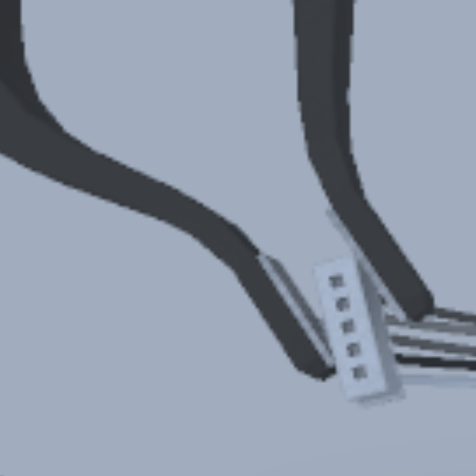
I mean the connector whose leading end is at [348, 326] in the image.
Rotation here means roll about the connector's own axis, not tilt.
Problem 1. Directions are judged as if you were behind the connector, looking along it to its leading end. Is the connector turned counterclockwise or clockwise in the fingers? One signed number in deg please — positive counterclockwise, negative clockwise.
19.2
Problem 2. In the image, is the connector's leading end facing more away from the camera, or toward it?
Toward
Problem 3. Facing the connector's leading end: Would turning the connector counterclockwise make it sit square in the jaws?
Yes
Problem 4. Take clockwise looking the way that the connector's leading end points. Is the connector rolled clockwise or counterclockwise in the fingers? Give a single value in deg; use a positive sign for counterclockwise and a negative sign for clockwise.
19.2
